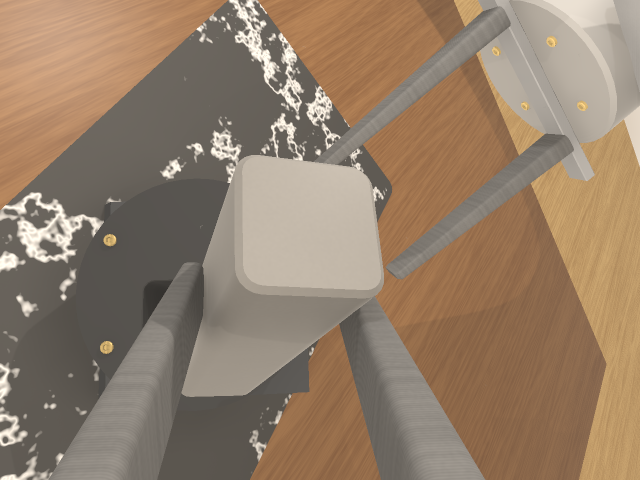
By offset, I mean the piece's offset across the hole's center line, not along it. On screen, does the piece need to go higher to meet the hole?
Yes

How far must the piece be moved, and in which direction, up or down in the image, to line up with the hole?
19 mm up

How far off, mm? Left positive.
-23 mm

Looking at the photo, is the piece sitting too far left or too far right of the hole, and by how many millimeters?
Too far right, 23 mm

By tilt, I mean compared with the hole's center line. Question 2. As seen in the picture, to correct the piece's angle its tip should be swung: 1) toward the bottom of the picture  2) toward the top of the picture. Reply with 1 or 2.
2

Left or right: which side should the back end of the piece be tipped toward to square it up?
Left
